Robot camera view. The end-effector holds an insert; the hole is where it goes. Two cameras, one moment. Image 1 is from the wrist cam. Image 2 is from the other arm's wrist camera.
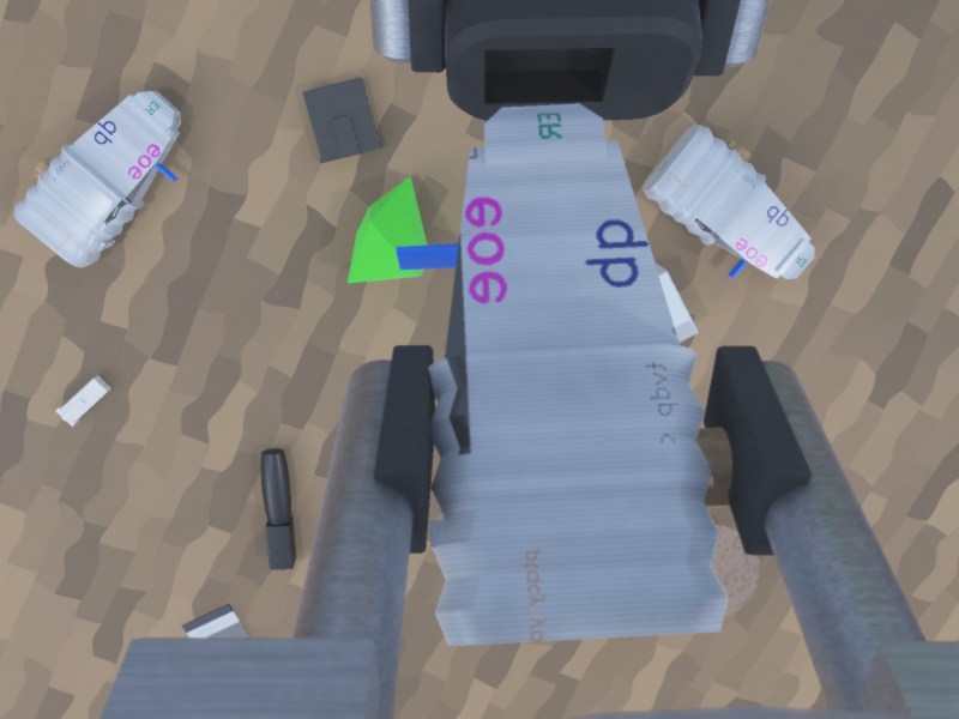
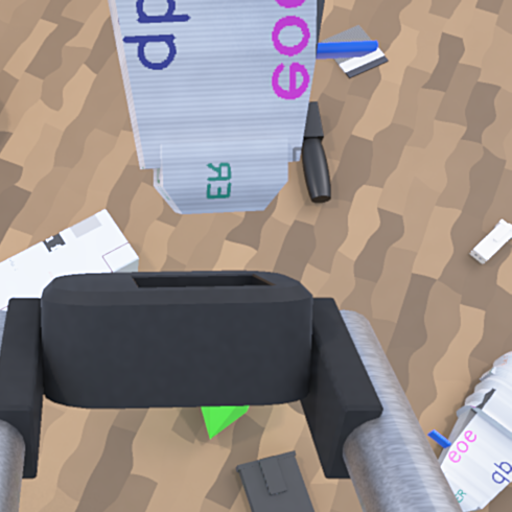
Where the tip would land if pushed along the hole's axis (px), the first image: (536, 61)
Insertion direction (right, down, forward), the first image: [-0.02, -0.95, 0.30]
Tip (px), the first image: (539, 120)
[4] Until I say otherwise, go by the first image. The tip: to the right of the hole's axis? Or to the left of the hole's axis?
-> Left
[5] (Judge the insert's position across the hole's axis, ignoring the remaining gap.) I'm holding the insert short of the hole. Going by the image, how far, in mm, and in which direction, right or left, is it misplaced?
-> 1 mm, left
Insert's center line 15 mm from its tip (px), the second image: (215, 101)
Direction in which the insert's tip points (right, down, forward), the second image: [0.05, 0.98, 0.17]
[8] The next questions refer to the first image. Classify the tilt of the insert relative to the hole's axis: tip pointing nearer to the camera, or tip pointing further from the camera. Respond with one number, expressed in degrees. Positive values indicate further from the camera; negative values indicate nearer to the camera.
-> 0
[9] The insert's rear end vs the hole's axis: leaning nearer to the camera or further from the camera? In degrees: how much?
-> 0°
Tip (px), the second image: (217, 211)
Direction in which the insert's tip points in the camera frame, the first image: [-0.05, -0.95, 0.30]
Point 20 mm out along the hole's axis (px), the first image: (551, 193)
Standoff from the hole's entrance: 10 mm
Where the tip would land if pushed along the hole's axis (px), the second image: (216, 283)
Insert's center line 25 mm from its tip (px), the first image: (551, 277)
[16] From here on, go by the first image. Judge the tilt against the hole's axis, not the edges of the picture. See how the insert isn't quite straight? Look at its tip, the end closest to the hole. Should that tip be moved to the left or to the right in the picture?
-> Right
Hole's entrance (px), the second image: (199, 280)
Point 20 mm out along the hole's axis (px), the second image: (200, 142)
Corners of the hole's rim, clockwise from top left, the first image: (485, 51), (613, 48), (601, 103), (485, 105)
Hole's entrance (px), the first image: (546, 78)
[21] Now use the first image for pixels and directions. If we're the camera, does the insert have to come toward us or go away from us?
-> away from us
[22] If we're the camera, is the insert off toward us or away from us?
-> toward us
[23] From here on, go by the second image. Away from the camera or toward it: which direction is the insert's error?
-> Toward the camera.
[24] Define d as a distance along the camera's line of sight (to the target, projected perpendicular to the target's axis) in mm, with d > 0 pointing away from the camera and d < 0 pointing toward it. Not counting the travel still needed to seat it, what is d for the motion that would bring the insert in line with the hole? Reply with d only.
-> 4
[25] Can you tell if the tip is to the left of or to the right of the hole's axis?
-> Right
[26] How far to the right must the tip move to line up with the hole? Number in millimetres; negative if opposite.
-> -3
